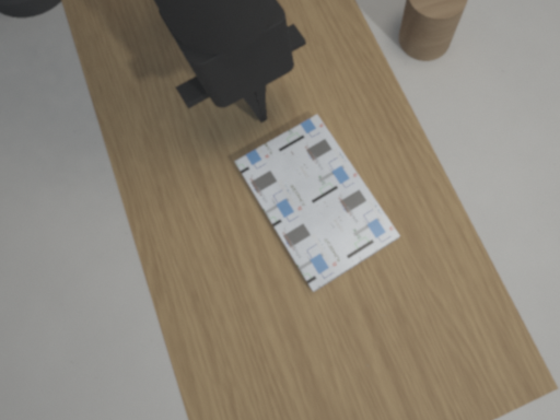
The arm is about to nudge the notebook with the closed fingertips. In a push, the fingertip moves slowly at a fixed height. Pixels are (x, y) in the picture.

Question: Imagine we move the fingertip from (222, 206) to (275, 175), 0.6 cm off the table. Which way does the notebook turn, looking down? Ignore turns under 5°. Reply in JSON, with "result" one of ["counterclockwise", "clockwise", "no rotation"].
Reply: {"result": "clockwise"}
